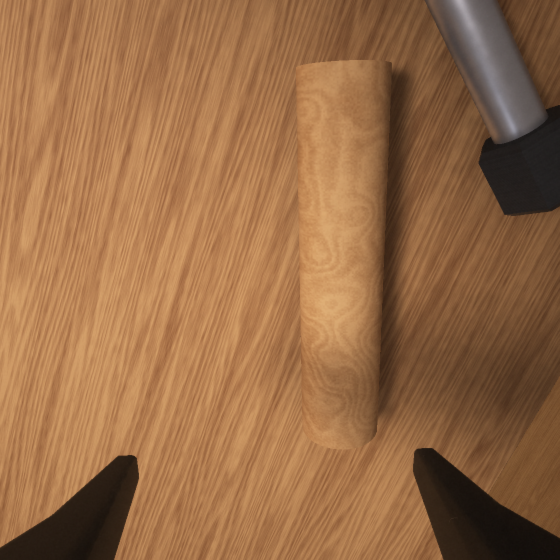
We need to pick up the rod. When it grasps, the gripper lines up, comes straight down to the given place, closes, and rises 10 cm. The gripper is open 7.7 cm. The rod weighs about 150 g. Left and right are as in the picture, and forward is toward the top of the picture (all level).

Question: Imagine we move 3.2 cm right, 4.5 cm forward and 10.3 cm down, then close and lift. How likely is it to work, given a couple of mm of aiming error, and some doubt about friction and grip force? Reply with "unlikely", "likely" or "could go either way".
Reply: could go either way
